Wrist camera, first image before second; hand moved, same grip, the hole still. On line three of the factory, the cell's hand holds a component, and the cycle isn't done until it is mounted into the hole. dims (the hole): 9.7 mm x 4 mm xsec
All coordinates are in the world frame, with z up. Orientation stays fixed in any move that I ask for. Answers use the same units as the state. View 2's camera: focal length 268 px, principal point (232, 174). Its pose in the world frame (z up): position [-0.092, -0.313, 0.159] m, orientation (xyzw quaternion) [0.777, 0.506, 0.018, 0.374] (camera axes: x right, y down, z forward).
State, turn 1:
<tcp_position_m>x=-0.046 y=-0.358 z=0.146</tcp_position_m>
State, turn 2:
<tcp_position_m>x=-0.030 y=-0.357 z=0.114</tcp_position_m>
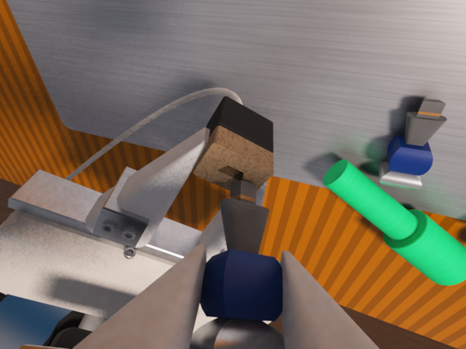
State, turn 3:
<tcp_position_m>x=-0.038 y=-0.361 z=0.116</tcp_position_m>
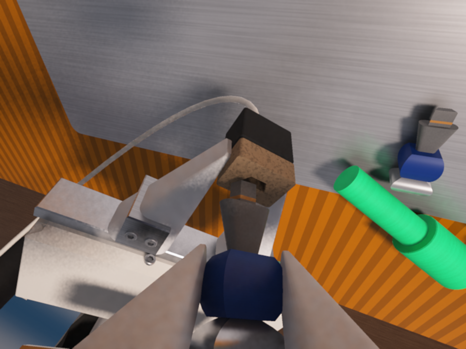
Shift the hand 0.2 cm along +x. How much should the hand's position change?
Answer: x=0.002 y=0.000 z=0.000
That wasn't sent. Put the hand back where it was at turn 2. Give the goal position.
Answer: x=-0.030 y=-0.357 z=0.114
